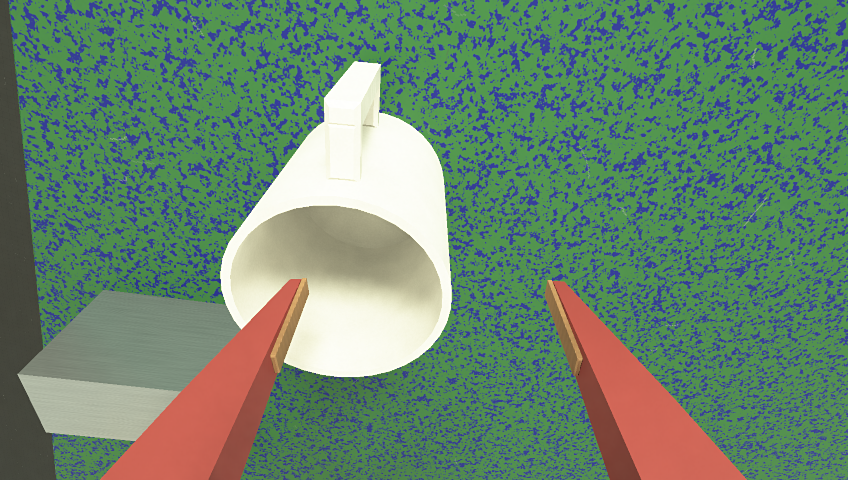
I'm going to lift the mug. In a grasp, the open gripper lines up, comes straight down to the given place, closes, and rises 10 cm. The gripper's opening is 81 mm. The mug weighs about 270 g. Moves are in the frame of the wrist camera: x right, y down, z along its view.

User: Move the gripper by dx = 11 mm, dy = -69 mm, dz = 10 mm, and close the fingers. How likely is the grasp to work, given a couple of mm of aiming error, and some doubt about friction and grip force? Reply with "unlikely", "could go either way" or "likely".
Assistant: unlikely

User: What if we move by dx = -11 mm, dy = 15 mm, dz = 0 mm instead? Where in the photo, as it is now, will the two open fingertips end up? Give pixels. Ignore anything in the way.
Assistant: (277, 328) and (514, 330)

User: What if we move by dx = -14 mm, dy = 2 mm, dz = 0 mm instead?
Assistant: (267, 291) and (505, 293)
